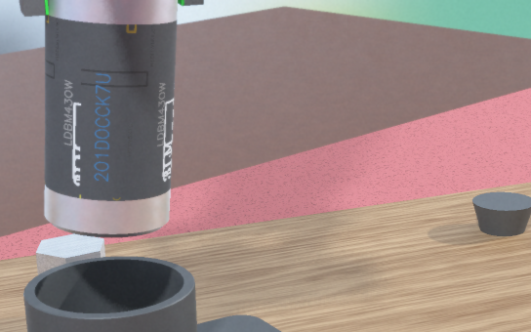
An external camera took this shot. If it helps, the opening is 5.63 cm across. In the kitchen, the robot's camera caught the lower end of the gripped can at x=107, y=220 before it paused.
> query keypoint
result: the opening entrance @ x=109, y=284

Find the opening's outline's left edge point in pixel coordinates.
x=34, y=290

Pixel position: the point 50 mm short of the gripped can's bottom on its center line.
x=110, y=90

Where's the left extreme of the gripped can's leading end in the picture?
x=50, y=219

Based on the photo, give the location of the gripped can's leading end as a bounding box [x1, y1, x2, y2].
[50, 205, 163, 237]

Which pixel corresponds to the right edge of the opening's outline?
x=183, y=279

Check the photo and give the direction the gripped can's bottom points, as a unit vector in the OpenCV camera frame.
[-0.06, 0.94, 0.34]

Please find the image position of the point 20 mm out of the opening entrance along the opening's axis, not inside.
x=106, y=235

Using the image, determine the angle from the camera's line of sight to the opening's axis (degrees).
69°

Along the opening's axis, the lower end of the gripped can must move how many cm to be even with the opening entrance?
2.19 cm

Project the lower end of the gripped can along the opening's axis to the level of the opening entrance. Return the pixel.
x=111, y=274

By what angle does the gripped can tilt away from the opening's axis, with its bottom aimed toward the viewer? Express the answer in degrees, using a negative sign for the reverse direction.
1

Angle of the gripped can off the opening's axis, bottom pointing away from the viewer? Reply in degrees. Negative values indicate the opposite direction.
-1

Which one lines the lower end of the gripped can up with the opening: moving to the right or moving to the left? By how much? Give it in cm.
left, 0.09 cm

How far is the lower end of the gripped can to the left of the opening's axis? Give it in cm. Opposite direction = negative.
-0.09

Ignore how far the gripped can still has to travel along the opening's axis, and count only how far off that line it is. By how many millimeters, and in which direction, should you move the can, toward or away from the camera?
11.1 mm toward the camera

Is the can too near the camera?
No

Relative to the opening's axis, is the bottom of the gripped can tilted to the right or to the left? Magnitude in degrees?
left, 5°

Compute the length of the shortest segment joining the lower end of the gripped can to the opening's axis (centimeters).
1.11 cm
